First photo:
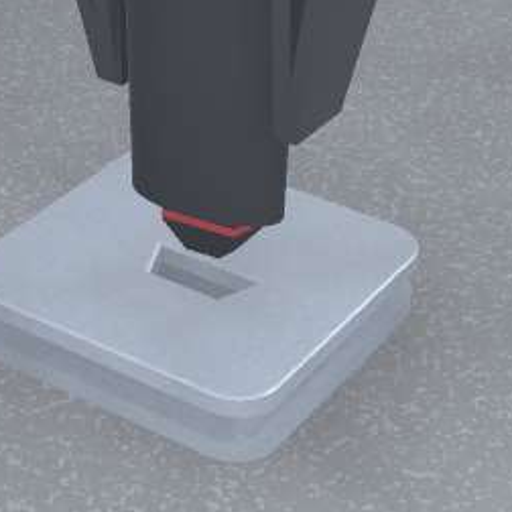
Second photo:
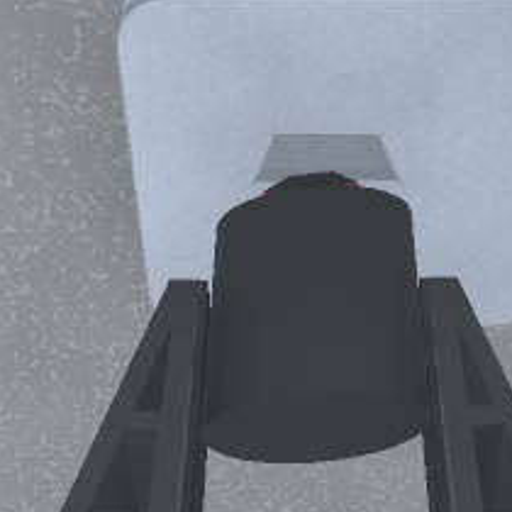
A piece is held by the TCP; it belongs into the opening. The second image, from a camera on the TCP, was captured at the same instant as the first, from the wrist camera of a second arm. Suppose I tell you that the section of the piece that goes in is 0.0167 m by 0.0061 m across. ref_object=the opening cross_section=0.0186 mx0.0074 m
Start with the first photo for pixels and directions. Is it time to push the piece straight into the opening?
No. Roll the piece 7.2 degrees clockwise, as seen from its tail end. Move the piece 0.0015 m left and 0.0011 m away from the camera. Then guide it straight in.
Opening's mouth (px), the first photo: (196, 272)
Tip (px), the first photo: (206, 249)
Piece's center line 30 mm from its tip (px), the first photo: (208, 41)
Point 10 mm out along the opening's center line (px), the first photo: (196, 211)
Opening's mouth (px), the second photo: (327, 160)
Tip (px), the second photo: (313, 182)
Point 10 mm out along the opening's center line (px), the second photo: (328, 209)
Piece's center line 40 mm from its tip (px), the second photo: (315, 416)
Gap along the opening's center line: 0.0045 m
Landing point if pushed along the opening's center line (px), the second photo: (313, 160)
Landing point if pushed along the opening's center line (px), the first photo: (206, 276)
